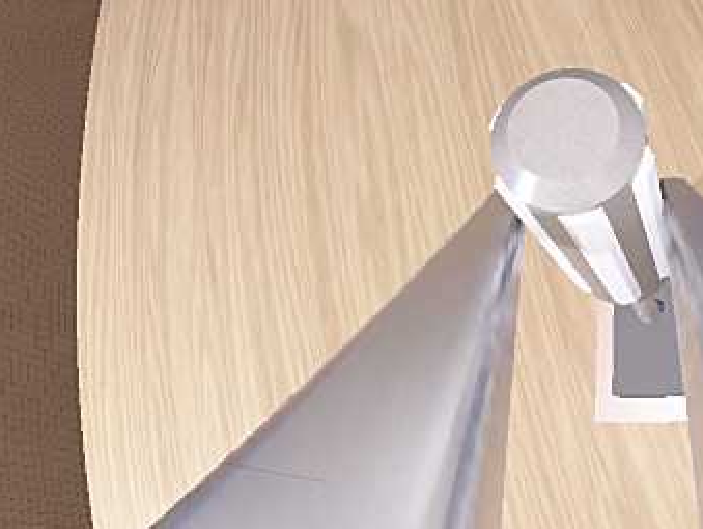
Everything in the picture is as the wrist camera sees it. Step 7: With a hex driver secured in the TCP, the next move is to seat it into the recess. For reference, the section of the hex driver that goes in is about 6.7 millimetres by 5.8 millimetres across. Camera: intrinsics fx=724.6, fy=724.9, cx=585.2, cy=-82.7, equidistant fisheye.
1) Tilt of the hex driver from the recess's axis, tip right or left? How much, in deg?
0°
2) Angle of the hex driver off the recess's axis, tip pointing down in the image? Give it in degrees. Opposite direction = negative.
0
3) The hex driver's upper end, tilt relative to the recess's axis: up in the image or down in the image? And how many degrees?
0°
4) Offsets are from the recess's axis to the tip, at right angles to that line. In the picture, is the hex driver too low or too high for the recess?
It's too low in the picture.
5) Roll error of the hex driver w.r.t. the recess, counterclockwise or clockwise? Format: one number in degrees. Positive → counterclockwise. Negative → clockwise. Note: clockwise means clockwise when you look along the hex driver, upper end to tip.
2
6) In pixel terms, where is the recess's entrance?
[654, 307]
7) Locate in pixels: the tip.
[650, 316]
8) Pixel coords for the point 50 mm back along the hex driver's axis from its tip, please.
[637, 289]
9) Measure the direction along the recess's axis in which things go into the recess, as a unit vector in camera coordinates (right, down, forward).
[0.15, 0.64, 0.76]
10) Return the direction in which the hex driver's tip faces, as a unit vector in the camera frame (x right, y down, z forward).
[0.15, 0.64, 0.76]
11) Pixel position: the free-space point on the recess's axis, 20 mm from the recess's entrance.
[650, 297]
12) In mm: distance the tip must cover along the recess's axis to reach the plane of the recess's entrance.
Can't tell exactly from nearly end-on: about 10 to 37 mm. A look from the side would help.
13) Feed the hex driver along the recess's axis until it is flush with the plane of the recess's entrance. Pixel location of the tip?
[653, 322]
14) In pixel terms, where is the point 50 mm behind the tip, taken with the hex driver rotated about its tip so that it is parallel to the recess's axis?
[637, 289]
